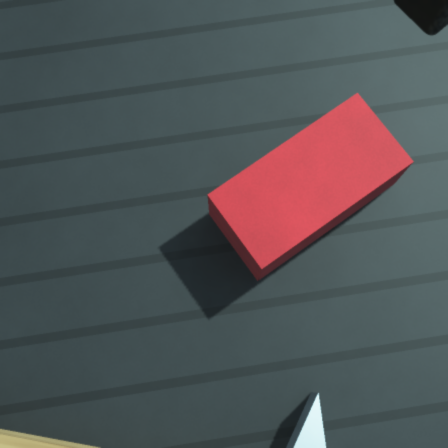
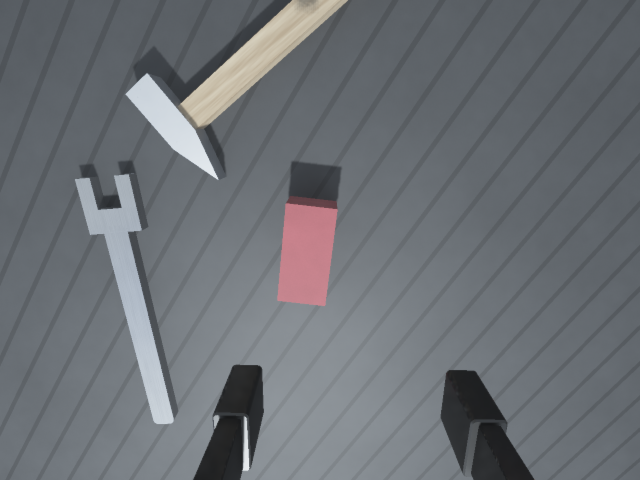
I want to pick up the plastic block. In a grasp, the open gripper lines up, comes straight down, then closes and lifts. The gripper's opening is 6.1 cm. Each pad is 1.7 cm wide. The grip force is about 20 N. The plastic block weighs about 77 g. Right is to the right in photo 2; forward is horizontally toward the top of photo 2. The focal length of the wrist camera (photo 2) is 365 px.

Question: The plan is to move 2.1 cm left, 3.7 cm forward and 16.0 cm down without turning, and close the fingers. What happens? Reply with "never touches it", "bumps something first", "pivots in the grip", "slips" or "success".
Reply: success

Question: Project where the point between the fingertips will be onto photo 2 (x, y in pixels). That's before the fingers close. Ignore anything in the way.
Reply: [310, 199]

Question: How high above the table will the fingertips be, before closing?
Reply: 1.8 cm

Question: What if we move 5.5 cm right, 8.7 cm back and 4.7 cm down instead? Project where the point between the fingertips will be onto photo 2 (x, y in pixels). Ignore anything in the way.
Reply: [446, 470]

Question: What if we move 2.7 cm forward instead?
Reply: [354, 320]
